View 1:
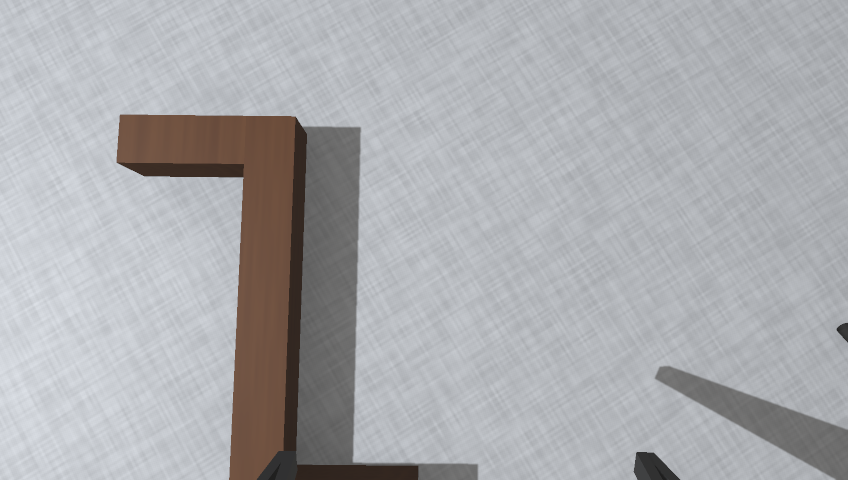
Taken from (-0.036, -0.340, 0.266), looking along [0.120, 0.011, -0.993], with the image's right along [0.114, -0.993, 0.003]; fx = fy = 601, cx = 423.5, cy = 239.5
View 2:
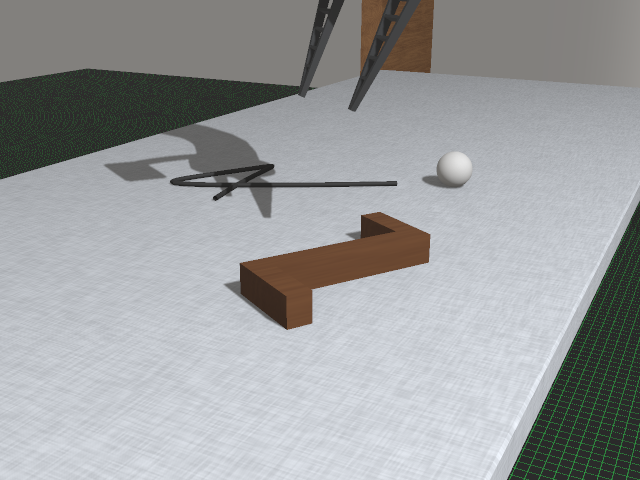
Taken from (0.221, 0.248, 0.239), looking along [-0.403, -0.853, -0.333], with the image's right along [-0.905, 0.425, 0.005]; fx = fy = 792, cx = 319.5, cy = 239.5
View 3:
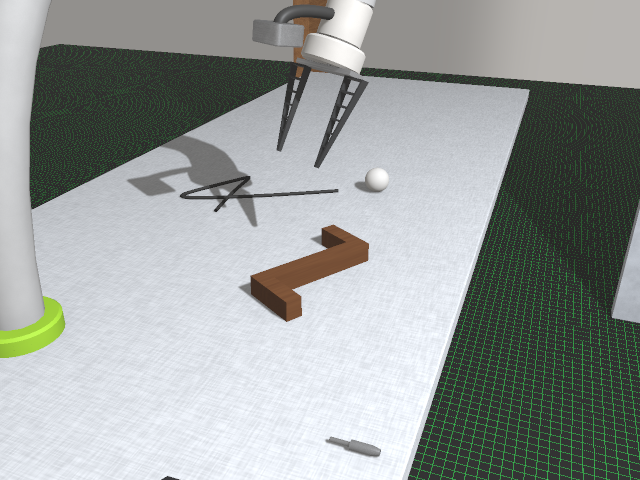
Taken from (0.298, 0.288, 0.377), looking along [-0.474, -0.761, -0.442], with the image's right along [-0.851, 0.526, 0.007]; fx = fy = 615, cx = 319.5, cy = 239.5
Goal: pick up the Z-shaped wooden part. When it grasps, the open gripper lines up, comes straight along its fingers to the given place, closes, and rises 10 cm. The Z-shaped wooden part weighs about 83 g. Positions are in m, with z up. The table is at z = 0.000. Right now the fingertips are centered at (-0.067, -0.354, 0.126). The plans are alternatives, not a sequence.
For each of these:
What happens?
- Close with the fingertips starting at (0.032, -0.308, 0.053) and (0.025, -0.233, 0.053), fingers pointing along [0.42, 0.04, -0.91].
The fingers miss it, and close on air.
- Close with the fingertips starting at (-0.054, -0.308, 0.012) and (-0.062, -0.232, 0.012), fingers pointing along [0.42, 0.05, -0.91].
It's held firmly, and lifts cleanly.
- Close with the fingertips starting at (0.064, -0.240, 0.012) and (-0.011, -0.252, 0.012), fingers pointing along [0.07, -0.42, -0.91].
It's held firmly, and lifts cleanly.
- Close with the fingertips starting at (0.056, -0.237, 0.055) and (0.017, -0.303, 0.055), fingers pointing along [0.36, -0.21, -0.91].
The fingers miss it, and close on air.
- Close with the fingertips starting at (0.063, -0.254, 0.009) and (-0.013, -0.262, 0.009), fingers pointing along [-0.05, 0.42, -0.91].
A finger hits the Z-shaped wooden part on the way in.
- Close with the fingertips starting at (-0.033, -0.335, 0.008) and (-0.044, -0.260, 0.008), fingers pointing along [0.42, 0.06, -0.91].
It's held firmly, and lifts cleanly.
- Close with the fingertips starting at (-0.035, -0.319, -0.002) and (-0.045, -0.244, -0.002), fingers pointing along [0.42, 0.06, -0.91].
A finger hits the table on the way in.
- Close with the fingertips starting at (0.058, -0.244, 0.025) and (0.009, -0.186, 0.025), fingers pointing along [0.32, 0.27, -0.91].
It slips out as the fingers close.
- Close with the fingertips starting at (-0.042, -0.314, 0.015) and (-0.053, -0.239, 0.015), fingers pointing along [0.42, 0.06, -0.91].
It's held firmly, and lifts cleanly.
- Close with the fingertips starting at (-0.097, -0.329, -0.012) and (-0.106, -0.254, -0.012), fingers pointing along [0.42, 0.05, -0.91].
A finger hits the Z-shaped wooden part on the way in.
